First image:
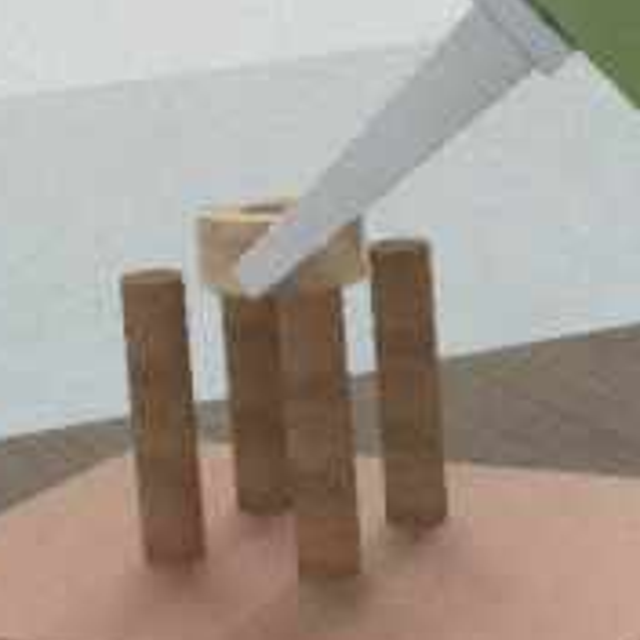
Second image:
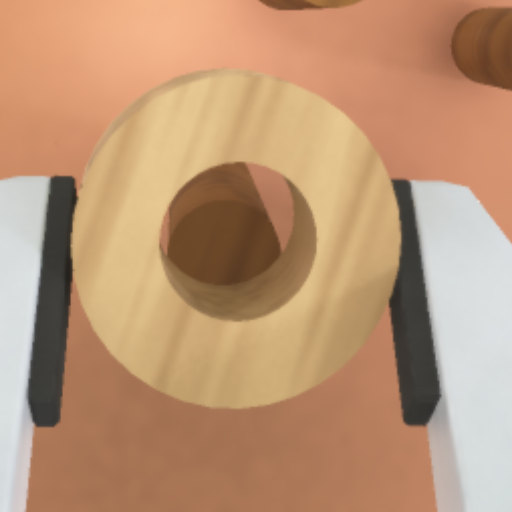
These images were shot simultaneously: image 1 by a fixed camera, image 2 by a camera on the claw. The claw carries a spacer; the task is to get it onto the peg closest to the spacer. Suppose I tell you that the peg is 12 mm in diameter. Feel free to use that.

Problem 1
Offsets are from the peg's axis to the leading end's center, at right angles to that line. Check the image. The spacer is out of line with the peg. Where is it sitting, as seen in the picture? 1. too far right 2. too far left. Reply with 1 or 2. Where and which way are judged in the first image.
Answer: 2

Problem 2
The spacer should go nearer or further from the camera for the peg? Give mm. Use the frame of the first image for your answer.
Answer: Nearer, 1 mm.

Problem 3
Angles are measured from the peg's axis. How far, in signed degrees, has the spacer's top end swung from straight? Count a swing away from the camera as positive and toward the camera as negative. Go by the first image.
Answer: +3.2°
